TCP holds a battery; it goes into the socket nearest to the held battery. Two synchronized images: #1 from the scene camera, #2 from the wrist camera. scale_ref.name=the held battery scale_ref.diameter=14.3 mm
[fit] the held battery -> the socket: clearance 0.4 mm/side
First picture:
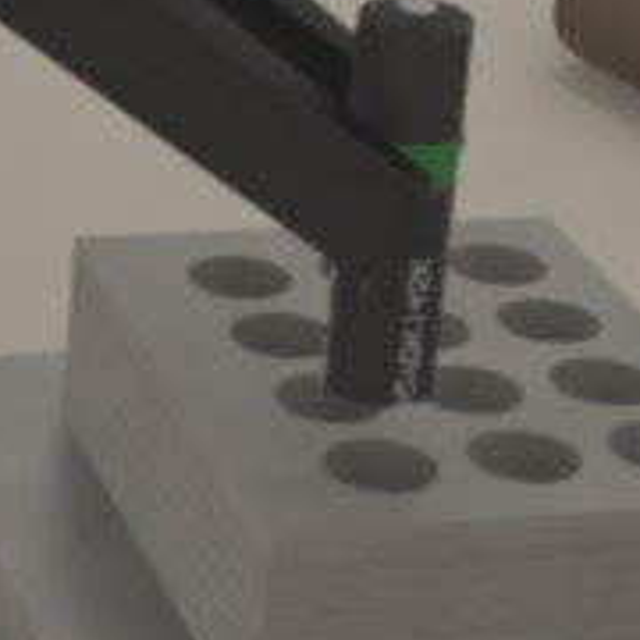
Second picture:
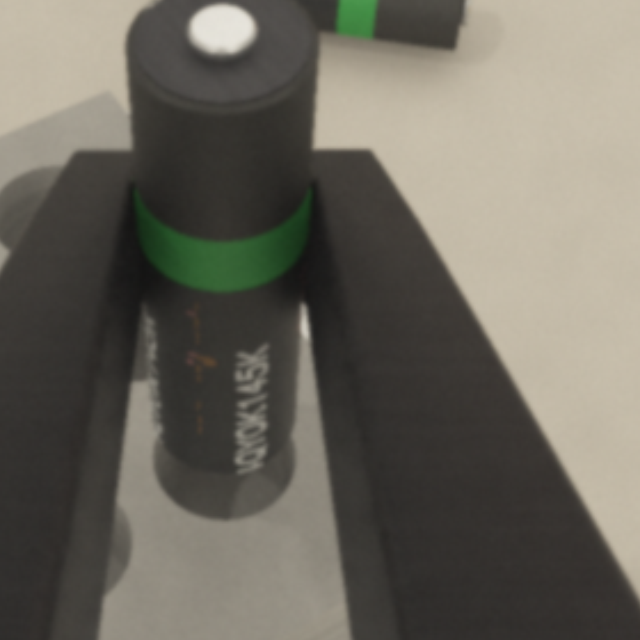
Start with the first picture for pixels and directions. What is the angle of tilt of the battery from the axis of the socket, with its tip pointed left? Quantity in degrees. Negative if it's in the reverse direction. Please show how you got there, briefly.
Tip at (376, 385)
50 mm back along its center line: (416, 13)
If it were straight, that would be at (416, 13)
The difference has a component of 0.0 px right
At about 8.22 px/mm, that's 0.0 / 8.22 = 0.0 mm
Its back end leans asin(0.0 / 50) = 0° that way
Answer: 0
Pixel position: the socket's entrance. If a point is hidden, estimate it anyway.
(380, 465)
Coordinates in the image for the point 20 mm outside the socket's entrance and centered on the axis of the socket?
(396, 322)
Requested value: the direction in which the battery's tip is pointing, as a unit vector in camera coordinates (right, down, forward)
[-0.08, 0.94, 0.33]
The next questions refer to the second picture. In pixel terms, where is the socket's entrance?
(224, 456)
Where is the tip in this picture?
(223, 412)
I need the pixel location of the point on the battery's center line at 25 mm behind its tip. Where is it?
(223, 254)
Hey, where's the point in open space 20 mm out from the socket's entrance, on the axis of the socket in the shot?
(224, 346)
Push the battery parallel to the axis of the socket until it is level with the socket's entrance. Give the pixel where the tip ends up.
(223, 469)
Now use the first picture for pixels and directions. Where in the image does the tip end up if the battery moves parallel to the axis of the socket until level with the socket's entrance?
(368, 463)
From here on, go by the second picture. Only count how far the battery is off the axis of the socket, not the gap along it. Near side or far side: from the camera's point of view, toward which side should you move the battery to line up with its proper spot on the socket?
Far side
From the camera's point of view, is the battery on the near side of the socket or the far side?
The near side.
